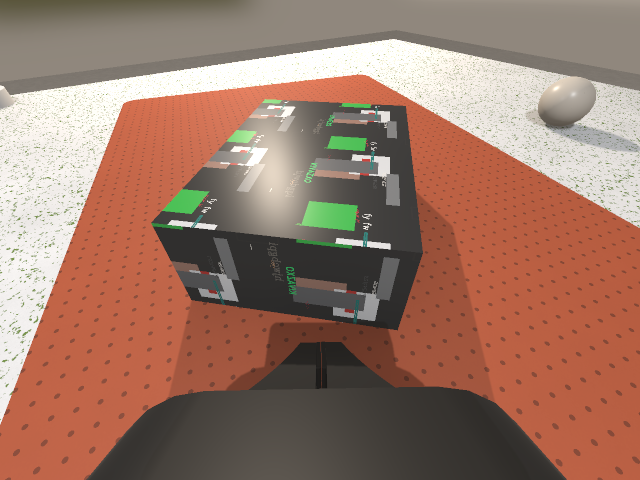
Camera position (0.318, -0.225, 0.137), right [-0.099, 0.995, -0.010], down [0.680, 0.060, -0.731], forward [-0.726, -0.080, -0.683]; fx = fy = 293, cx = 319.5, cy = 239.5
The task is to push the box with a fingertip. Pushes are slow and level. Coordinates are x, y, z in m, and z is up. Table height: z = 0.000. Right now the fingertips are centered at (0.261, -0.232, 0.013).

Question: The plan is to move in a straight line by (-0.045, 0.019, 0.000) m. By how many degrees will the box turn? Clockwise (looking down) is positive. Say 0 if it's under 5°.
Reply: -10

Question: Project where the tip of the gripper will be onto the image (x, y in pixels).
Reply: (364, 280)

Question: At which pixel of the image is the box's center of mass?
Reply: (315, 187)

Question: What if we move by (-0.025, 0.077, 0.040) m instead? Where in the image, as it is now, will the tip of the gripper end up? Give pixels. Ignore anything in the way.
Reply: (528, 265)

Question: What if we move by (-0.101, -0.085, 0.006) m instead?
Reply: (212, 200)
